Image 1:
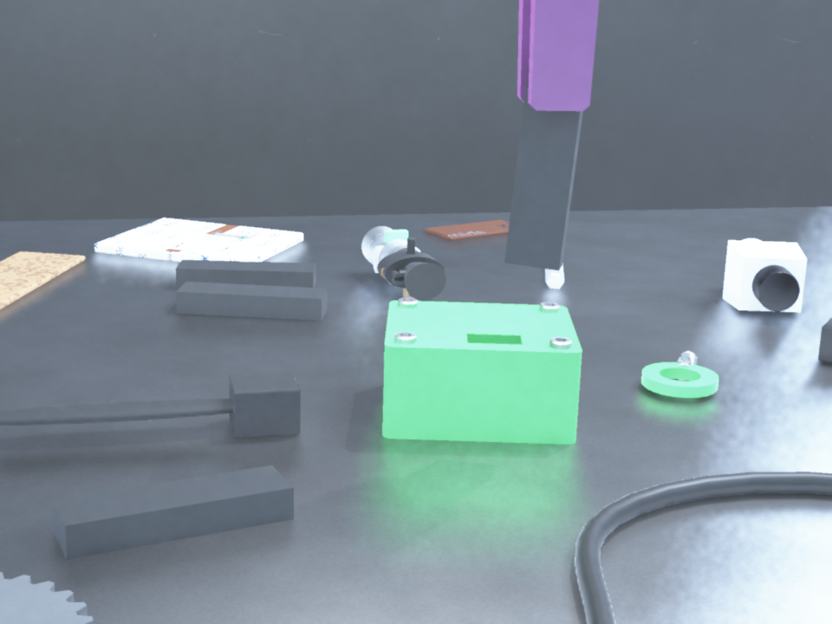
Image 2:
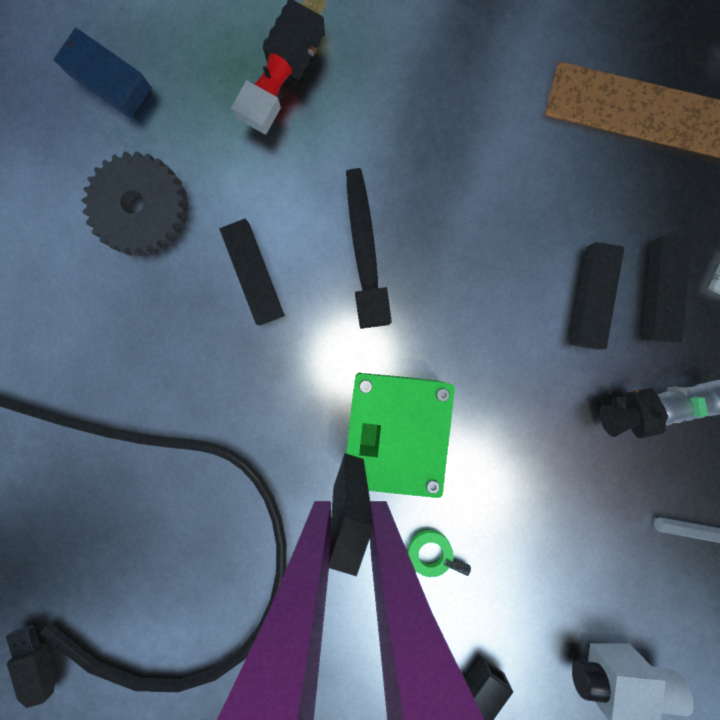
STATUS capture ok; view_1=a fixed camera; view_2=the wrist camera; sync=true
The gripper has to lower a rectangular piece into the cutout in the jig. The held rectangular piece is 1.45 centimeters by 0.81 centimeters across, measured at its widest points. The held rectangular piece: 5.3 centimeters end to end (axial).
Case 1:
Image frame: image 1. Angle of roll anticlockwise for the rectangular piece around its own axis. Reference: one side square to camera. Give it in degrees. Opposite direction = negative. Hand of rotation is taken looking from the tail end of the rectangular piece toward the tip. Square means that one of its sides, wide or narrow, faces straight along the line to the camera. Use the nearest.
-6

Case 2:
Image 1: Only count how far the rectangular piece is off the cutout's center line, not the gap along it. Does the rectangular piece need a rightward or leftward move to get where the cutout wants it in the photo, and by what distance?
Leftward, 9.5 mm

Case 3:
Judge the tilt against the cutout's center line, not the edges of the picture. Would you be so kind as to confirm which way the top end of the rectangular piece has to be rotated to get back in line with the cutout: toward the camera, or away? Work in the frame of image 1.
Toward

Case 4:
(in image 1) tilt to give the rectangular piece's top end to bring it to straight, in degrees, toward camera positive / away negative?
+2°

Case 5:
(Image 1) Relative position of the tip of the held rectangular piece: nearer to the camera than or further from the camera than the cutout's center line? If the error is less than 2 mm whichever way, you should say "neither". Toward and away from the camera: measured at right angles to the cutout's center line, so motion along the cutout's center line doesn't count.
Nearer

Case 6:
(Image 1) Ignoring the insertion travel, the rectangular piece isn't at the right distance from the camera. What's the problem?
It's too close to the camera.

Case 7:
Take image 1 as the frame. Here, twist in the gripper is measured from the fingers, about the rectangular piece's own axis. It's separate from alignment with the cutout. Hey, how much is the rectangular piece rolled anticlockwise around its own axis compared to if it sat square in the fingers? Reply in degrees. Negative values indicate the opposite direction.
-18

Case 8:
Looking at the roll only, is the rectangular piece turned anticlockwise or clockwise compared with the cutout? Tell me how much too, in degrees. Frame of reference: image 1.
12° clockwise
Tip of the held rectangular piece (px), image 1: x=533, y=263
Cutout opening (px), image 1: x=494, y=339
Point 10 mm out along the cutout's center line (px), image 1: x=496, y=304
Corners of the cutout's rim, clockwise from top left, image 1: x=466, y=333, x=520, y=335, x=522, y=344, x=467, y=342
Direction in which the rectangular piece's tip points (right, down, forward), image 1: [-0.10, 0.96, 0.24]
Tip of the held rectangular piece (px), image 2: x=348, y=472
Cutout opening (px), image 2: x=370, y=440
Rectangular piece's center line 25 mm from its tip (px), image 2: x=349, y=500
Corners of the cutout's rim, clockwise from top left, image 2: x=362, y=423, x=381, y=425, x=377, y=457, x=359, y=455
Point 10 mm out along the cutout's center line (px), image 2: x=371, y=445
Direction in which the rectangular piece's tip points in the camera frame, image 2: [-0.02, -0.08, 1.00]
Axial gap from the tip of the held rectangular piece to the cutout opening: 23.9 mm
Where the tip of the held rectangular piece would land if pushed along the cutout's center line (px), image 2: x=349, y=457
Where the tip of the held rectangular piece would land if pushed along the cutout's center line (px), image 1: x=528, y=349

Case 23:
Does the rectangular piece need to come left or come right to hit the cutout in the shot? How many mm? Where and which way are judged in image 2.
Right, 9.6 mm

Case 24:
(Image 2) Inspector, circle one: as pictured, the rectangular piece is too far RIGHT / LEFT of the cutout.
Left

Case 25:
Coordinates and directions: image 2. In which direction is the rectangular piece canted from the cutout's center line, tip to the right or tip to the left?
Left

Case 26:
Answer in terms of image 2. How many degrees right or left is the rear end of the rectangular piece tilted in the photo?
2° right.
